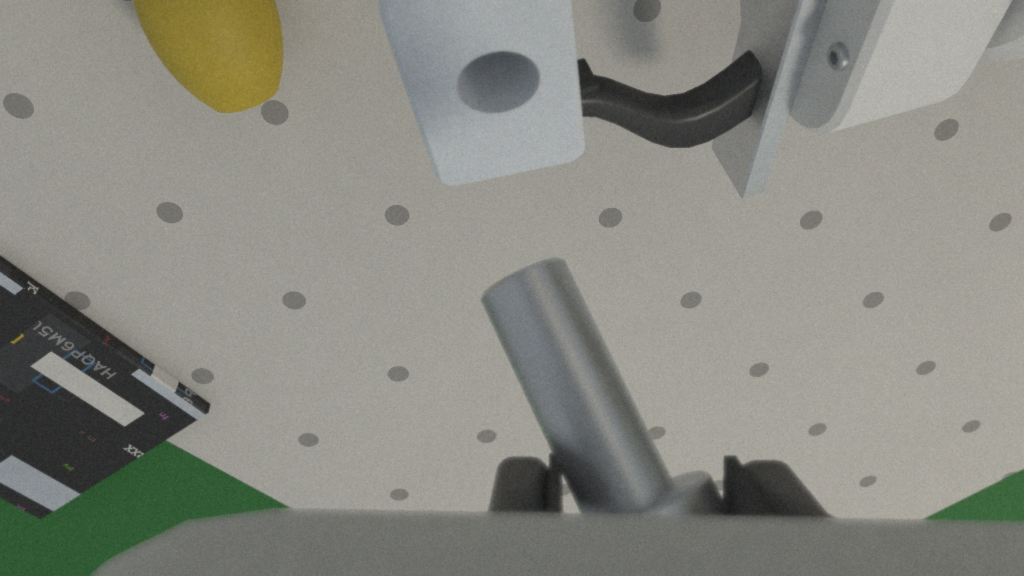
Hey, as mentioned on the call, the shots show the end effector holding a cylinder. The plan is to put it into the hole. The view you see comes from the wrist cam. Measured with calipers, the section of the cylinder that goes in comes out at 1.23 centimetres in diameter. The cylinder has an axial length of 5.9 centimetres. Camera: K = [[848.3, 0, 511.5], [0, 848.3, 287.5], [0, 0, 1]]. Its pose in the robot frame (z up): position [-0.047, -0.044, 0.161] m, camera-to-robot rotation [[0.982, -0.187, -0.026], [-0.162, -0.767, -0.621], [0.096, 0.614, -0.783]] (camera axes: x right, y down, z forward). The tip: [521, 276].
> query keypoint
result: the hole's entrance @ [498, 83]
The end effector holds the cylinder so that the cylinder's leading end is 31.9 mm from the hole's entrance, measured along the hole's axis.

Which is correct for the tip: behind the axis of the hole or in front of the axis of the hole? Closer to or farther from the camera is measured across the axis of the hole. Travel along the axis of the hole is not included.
Behind
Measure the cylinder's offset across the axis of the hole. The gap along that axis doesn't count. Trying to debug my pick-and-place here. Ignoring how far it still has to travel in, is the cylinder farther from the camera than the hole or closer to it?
Farther
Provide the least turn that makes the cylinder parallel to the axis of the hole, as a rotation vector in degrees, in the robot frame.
[-22, -14, -5]
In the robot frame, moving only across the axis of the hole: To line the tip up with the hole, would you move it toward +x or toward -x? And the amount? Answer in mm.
+x, 1.9 mm
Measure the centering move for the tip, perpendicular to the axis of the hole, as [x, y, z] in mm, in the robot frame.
[1.9, 3.0, 1.1]
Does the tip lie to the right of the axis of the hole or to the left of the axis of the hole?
Left
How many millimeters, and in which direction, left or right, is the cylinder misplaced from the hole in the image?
1.9 mm, left
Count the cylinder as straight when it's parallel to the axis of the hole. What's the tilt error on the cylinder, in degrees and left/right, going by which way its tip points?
15° left
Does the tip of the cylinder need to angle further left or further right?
Further right
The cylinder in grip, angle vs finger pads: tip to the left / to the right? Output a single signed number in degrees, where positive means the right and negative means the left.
-26
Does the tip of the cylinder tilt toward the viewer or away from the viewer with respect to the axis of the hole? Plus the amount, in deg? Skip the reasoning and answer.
Toward, 22°
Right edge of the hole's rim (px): [539, 75]
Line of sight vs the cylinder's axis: 81°
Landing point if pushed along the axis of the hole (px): [489, 100]
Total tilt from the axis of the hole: 27°
